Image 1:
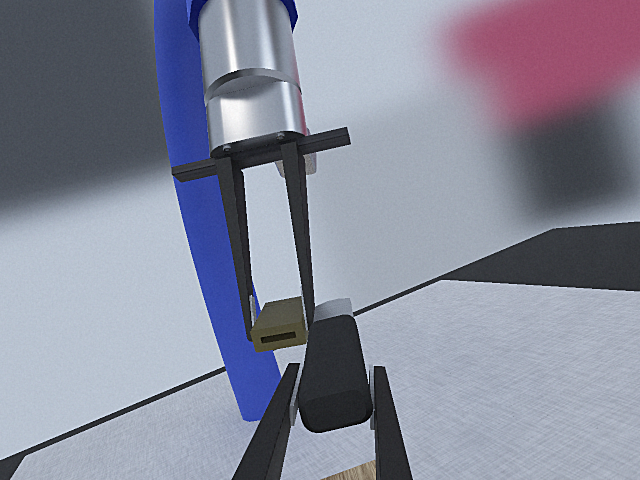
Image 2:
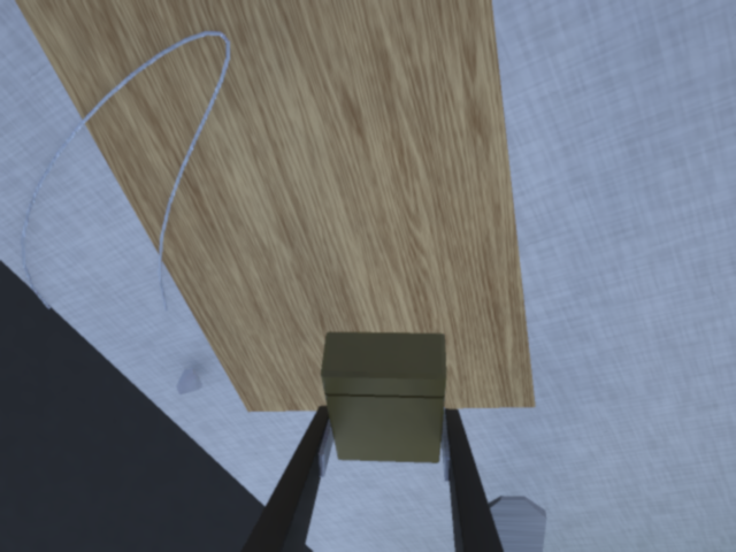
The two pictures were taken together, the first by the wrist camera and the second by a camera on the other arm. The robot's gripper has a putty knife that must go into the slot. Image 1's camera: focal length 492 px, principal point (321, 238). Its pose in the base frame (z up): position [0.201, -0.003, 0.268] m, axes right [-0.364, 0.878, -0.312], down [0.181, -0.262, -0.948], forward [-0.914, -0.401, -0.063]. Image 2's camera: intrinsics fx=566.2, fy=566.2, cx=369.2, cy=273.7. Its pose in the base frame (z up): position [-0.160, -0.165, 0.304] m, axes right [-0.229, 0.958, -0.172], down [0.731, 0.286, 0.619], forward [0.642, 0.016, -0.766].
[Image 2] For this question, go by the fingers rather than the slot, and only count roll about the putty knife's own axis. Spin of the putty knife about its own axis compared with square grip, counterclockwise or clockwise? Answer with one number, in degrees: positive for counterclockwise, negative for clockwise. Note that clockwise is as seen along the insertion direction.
14.6
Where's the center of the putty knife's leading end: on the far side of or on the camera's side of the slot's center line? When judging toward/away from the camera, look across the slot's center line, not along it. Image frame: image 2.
Camera's side
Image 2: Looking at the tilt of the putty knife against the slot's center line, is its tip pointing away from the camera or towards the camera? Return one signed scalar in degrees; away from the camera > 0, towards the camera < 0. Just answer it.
6.3
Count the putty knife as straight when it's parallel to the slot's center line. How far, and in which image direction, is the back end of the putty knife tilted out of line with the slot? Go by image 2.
6.1° to the right
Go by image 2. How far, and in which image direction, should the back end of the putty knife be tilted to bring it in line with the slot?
6.1° to the left
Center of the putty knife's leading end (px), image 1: (333, 300)
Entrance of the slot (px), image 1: (278, 337)
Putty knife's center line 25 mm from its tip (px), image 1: (333, 312)
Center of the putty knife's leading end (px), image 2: (512, 498)
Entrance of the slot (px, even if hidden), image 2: (388, 440)
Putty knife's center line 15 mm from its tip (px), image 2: (511, 526)
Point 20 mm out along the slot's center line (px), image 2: (390, 470)
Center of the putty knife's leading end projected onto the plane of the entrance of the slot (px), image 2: (513, 496)
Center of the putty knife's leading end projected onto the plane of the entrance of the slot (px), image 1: (333, 300)
